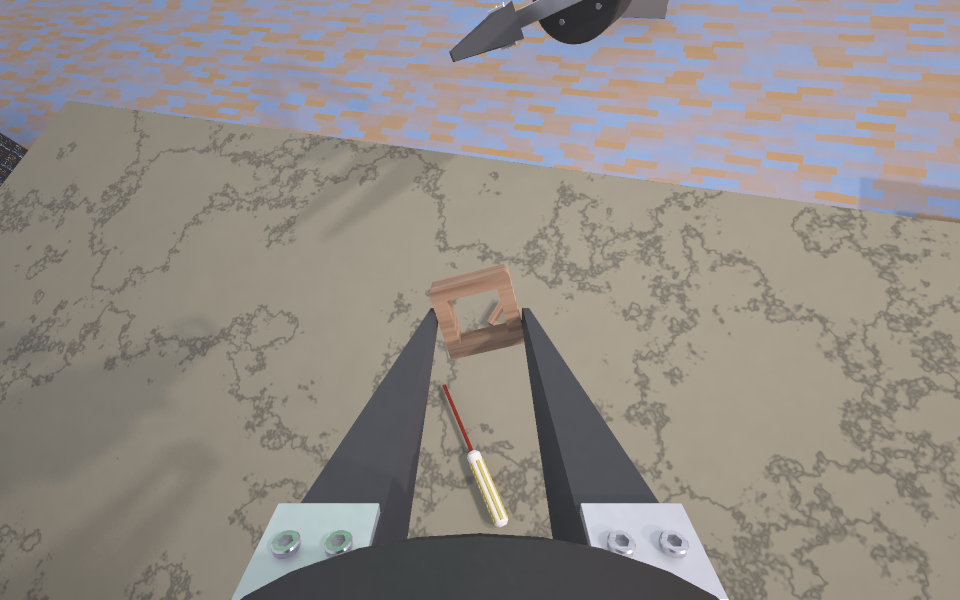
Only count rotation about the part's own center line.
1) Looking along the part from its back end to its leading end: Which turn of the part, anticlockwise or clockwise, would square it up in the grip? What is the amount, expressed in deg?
clockwise, 15°
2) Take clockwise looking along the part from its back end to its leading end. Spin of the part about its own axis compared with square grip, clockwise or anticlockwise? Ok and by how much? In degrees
anticlockwise, 15°
